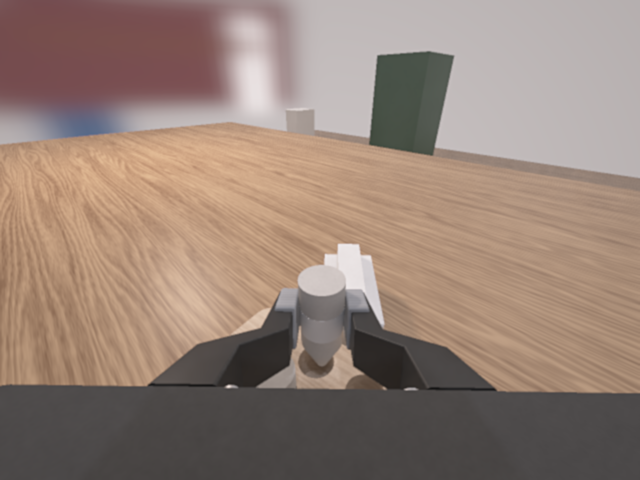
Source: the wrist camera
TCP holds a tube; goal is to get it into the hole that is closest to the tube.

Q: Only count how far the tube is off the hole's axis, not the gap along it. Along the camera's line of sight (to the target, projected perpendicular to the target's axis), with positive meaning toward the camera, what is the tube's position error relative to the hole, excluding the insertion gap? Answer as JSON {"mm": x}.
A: {"mm": 9.0}
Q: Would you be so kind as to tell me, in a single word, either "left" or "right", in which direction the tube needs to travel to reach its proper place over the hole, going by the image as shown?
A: left
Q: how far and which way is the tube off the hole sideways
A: 2.8 mm right
